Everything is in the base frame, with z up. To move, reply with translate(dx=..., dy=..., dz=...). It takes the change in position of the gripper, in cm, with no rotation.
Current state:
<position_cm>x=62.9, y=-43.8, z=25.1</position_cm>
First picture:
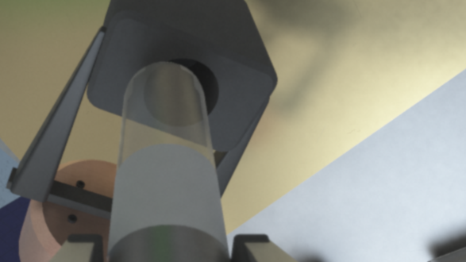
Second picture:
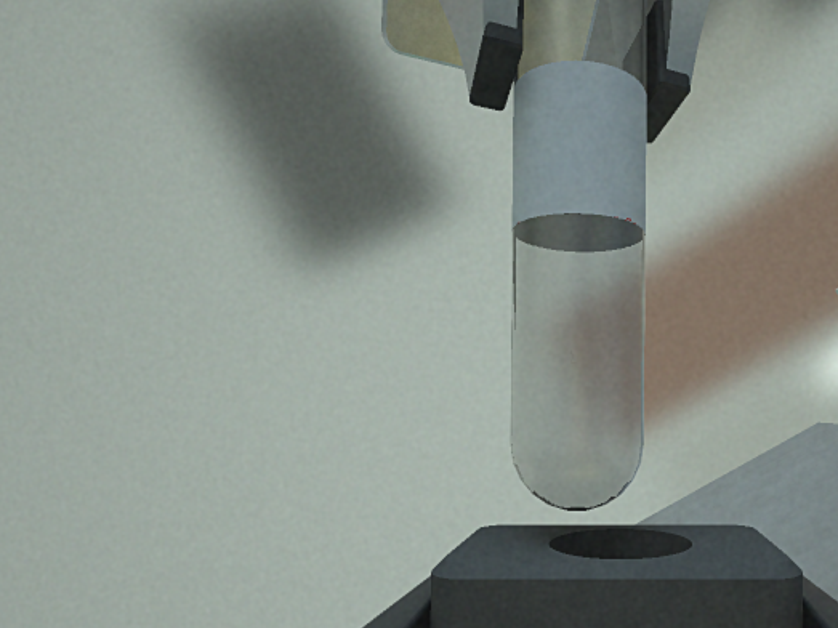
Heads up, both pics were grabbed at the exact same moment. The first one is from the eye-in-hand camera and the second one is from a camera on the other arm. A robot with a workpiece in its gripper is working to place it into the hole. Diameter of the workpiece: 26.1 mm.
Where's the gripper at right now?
x=62.9, y=-43.8, z=25.1
